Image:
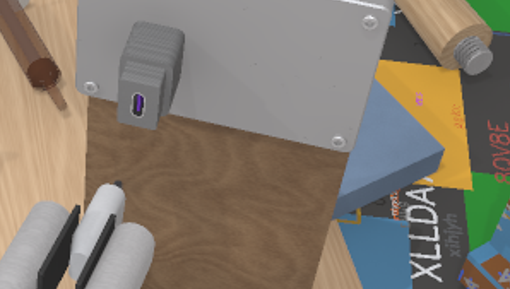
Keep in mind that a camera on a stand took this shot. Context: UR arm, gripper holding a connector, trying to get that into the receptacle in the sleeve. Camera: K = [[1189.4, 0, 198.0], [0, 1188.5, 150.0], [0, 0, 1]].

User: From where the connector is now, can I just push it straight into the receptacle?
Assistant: No. Swing the connector's tail end 5 deg right and 13 deg farther from the camera, pivoting on its tip. Shift the connector 2.7 mm left and 7.4 mm closer to the camera. Then push it straight in.
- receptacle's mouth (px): x=138, y=105
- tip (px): x=117, y=191
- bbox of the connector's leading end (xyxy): [112, 179, 122, 203]
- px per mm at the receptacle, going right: 3.5
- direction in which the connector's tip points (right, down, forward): [0.22, -0.52, 0.83]
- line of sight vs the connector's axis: 38 deg
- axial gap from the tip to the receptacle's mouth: 27.1 mm
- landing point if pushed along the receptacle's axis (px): x=140, y=124
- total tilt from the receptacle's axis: 14 deg
